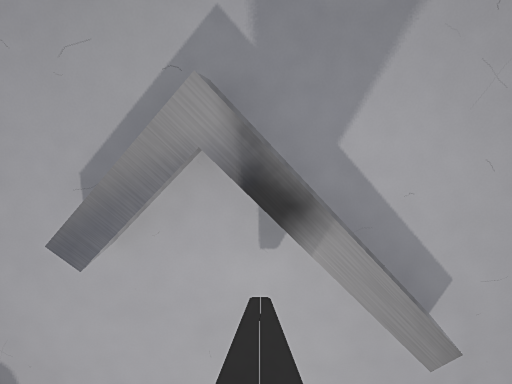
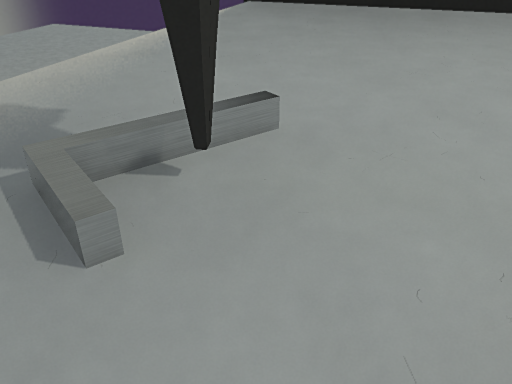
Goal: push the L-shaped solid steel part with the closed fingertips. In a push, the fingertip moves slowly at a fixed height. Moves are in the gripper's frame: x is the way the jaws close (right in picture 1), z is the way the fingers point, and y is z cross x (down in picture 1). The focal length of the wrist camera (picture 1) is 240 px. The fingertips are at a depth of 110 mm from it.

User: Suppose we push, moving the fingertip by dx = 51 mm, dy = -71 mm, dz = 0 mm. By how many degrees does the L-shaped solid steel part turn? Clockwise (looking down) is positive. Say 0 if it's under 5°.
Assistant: -34
